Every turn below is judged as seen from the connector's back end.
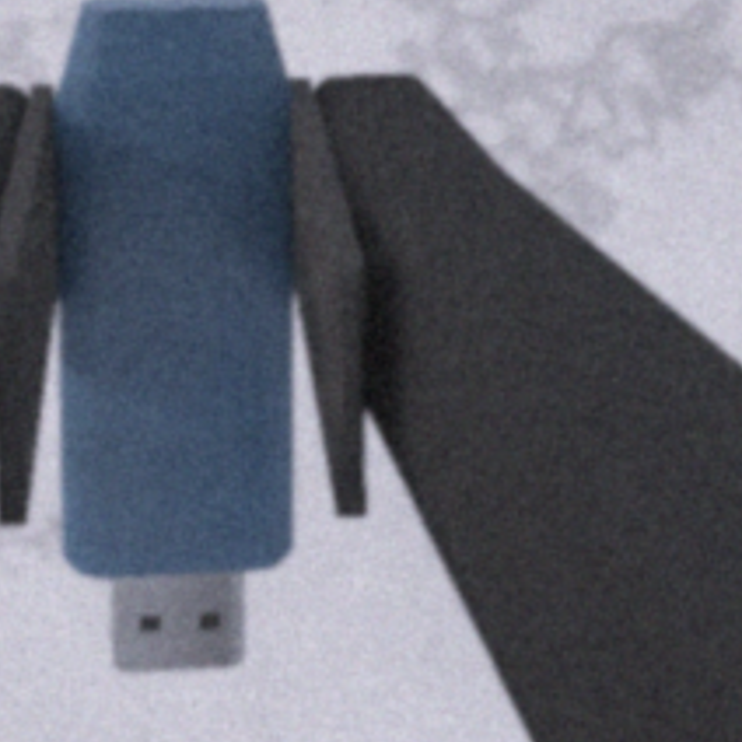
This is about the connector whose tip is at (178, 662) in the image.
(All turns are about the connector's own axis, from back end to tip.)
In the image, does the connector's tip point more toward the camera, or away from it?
away
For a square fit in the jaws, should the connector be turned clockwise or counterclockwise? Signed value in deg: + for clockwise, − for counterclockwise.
5
